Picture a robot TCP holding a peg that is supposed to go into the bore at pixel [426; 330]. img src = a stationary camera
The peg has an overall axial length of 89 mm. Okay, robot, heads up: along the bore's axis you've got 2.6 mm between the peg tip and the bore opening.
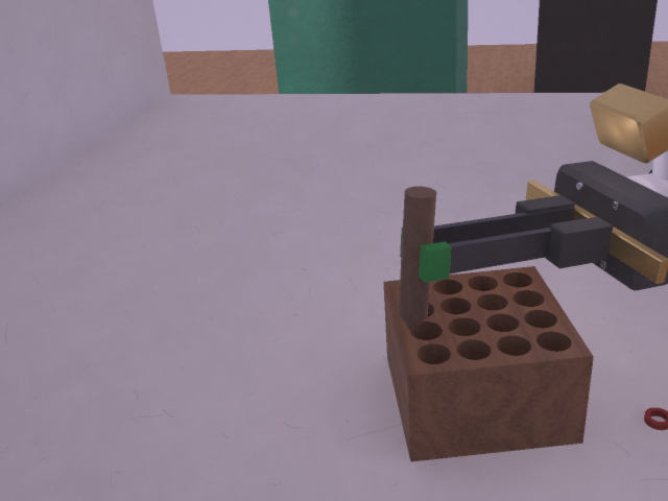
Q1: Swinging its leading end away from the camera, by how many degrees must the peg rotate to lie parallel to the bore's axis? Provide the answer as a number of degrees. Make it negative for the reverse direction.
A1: 2
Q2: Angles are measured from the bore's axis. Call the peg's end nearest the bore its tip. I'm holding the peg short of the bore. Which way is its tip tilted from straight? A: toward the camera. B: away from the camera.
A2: A
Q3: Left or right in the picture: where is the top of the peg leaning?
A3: Right
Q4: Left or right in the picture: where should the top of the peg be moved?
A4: Left
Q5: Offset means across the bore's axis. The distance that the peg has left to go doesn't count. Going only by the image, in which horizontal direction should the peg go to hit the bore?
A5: Rightward
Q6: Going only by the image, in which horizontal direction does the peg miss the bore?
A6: Leftward
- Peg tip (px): (412, 328)
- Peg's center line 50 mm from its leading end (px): (416, 255)
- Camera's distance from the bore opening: 43.9 cm
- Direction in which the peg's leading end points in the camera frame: [0.00, 0.89, 0.45]
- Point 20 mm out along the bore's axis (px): (425, 303)
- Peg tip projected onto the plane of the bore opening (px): (412, 331)
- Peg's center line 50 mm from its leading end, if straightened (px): (409, 256)
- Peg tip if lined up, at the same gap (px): (426, 327)
